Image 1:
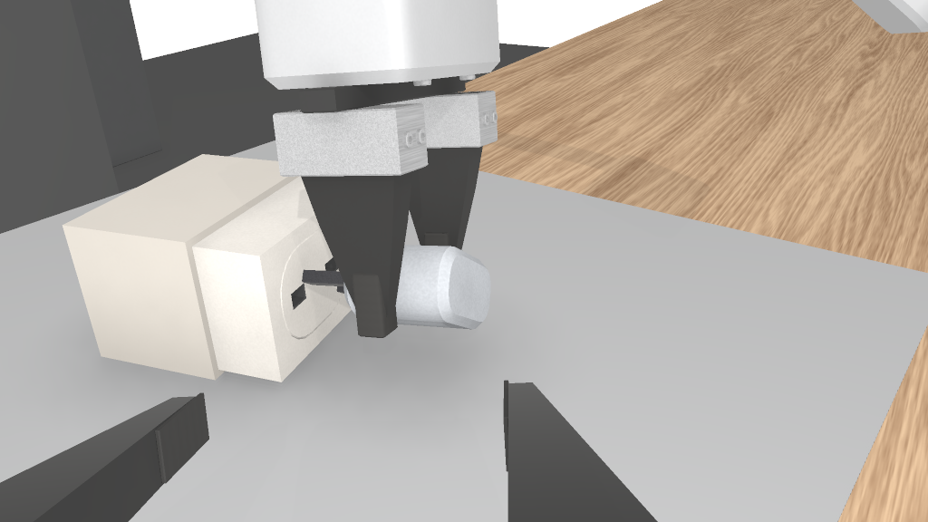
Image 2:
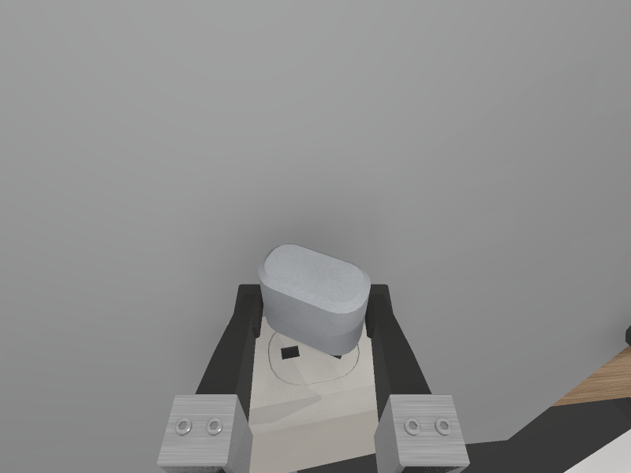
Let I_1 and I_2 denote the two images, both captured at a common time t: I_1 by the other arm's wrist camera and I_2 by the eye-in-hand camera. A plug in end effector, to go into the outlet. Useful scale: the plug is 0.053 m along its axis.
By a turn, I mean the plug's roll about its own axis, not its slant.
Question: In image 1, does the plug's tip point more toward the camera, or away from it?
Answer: Away

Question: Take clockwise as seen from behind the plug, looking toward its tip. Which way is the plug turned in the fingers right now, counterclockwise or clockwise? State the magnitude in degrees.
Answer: 25 deg clockwise

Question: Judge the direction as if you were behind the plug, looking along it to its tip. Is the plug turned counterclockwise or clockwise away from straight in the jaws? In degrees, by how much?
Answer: 25 deg clockwise

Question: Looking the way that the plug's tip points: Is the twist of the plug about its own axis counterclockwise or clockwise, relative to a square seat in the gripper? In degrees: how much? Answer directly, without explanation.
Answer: 25 deg clockwise
